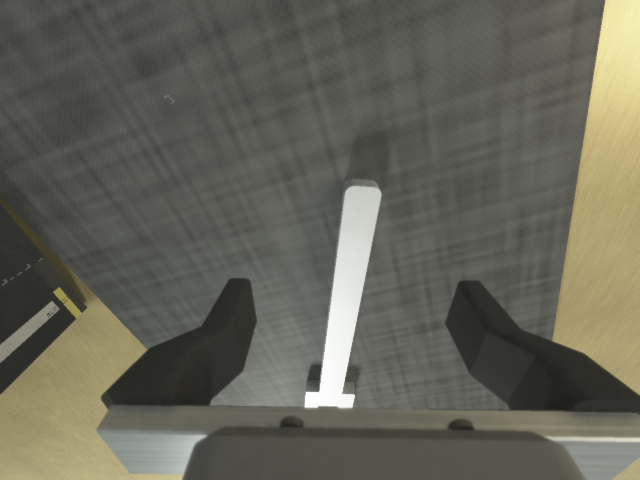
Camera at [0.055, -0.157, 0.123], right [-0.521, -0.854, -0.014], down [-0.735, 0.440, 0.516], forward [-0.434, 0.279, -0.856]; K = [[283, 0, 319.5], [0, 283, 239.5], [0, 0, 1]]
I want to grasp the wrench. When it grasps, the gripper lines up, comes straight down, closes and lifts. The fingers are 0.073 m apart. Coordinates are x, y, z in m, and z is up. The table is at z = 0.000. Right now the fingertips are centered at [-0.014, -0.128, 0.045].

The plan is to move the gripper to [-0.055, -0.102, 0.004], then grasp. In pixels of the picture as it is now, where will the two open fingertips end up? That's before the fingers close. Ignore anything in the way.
[278, 313] and [403, 315]

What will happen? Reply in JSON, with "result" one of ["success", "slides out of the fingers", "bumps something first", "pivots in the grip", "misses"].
{"result": "success"}

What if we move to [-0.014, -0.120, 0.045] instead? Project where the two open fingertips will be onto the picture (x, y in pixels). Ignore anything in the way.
[237, 310] and [430, 312]

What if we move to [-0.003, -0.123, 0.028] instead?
[238, 259] and [416, 261]
